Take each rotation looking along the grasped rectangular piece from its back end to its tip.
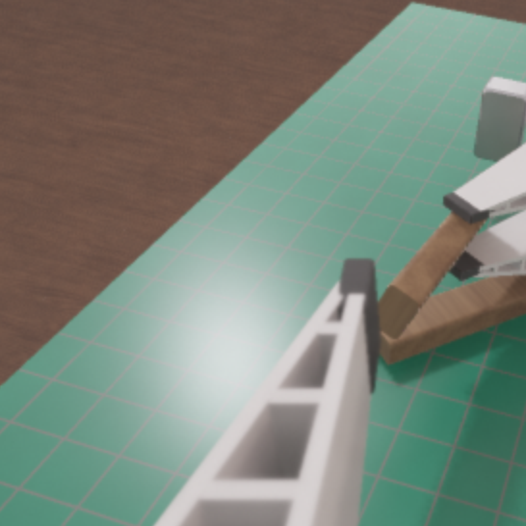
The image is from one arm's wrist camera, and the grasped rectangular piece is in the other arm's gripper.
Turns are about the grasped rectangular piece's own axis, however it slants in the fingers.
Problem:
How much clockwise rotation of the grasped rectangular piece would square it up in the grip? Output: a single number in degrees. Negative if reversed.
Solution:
21
